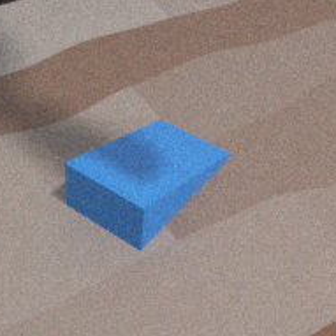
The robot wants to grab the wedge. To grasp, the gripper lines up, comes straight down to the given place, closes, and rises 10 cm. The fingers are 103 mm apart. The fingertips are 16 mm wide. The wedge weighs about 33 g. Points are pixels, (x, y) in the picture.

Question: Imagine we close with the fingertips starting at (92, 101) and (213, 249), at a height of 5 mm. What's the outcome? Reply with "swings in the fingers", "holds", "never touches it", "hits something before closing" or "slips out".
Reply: holds
